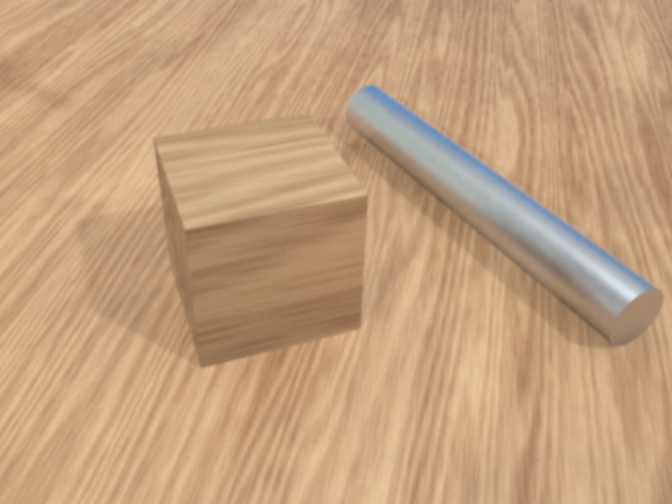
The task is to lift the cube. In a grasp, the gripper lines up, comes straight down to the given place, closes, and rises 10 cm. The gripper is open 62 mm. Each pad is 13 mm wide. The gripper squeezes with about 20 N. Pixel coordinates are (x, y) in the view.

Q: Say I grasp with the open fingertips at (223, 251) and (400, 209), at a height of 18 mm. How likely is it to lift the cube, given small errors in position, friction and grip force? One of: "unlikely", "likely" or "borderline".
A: unlikely
